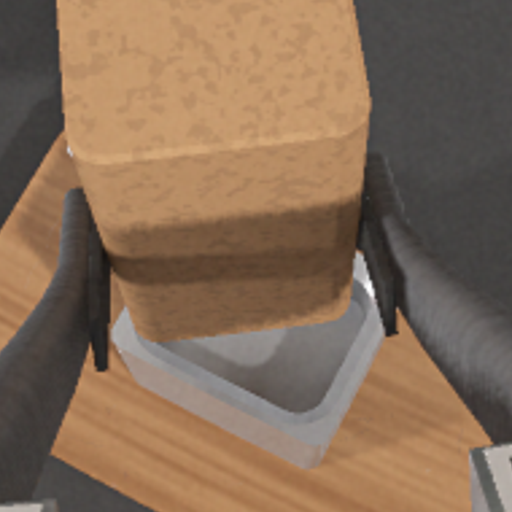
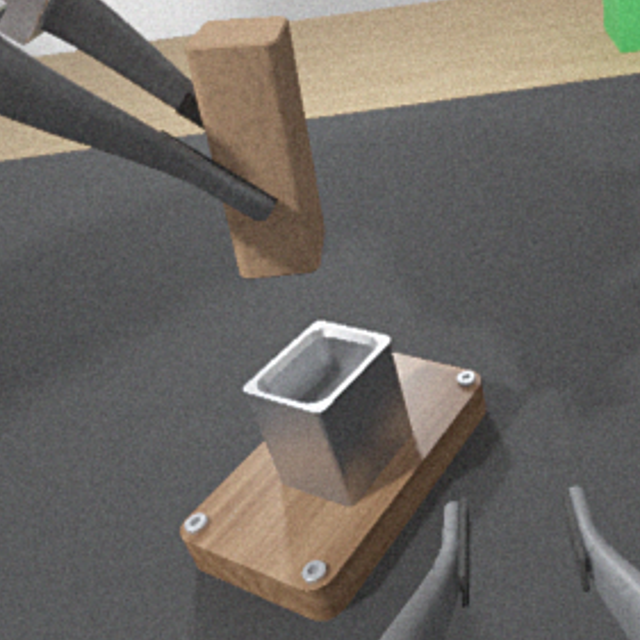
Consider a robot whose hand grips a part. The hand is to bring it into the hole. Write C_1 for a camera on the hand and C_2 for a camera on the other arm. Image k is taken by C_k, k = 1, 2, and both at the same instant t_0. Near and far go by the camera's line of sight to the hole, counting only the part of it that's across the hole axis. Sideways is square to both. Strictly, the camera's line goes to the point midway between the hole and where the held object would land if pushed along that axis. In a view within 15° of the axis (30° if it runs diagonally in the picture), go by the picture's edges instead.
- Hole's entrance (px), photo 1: [259, 310]
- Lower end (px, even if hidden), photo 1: [235, 256]
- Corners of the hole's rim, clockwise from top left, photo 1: [209, 203], [381, 288], [311, 421], [135, 331]
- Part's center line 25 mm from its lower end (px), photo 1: [226, 183]
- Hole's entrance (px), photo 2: [318, 363]
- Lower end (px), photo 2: [285, 252]
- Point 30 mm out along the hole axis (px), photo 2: [290, 277]
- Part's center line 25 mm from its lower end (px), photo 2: [267, 166]
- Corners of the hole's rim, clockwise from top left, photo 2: [256, 385], [319, 328], [377, 341], [317, 402]
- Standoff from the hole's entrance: 36.6 mm
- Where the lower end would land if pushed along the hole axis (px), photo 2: [319, 357]
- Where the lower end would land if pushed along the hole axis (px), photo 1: [240, 313]

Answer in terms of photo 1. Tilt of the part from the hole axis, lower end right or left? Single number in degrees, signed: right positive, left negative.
1.0

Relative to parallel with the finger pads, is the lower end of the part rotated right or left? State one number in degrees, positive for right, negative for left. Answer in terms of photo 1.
0.0

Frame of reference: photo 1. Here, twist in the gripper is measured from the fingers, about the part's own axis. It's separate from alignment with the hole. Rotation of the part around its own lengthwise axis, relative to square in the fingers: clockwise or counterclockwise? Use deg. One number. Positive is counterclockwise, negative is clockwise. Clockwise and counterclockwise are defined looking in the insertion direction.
0.0

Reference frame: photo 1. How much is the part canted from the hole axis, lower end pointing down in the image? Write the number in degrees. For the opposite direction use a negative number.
5.2

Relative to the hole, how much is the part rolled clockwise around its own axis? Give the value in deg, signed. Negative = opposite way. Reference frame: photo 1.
-34.9

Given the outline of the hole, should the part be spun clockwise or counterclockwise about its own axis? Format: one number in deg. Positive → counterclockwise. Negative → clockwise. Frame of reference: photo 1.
-34.9

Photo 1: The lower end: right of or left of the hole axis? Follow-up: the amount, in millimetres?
2.7 mm left

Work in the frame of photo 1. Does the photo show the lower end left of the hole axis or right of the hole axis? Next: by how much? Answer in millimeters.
2.7 mm left
